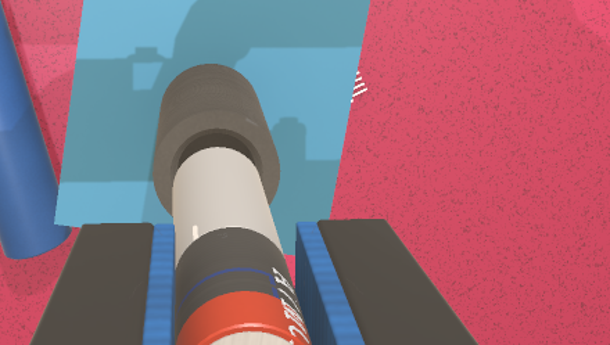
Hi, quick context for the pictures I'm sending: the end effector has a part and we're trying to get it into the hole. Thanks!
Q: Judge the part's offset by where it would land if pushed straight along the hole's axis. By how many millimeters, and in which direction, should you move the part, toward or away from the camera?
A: 11.8 mm away from the camera
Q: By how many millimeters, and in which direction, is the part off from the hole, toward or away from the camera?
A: 11.8 mm toward the camera
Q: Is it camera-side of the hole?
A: Yes.
